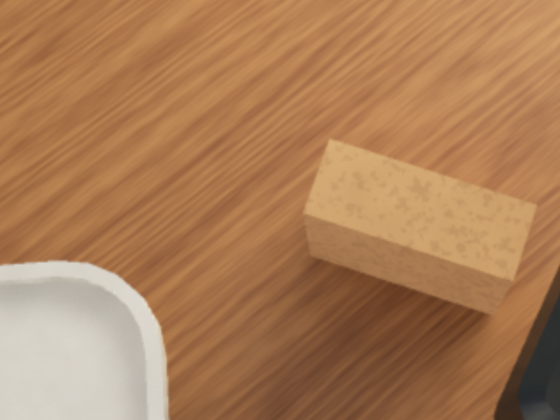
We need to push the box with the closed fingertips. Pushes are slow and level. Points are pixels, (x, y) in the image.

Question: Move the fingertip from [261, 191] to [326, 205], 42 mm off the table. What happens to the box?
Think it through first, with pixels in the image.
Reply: In the image, it goes mostly right.
The center of mass is at [416, 232]. Projected to the push's height, it's at [417, 223].
The push's line passes through the center of mass.
Pushing right, through the center of mass, slides it with almost no turn.
Answer: It slides along with almost no turn.
